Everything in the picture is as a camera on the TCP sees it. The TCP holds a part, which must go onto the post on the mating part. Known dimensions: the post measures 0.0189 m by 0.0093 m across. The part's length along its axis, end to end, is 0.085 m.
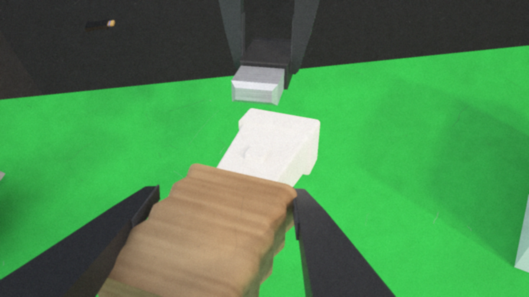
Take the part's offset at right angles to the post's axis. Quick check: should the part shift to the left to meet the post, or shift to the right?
It should shift to the left.

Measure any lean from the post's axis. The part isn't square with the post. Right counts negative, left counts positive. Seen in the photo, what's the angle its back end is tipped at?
9°

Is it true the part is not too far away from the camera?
No
